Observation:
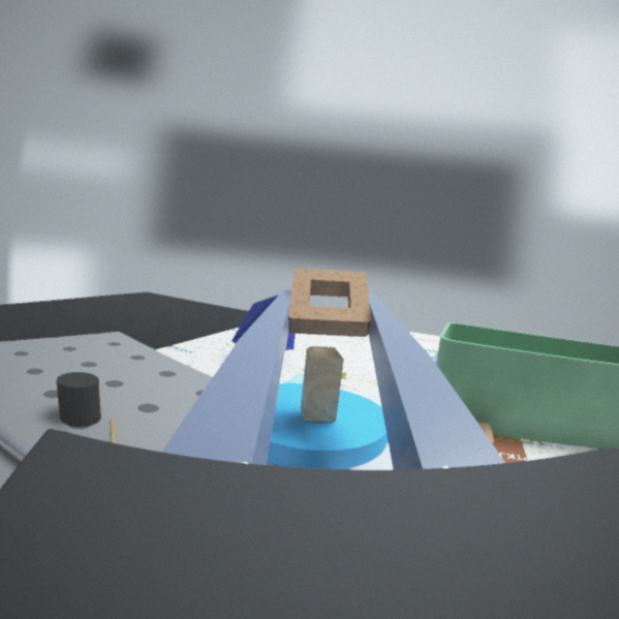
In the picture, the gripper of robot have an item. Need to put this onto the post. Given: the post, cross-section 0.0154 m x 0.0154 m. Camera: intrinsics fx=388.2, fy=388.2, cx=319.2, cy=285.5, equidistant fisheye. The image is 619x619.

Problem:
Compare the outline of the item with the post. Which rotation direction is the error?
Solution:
Clockwise
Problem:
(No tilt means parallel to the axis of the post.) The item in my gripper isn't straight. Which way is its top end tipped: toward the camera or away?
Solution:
Toward the camera.
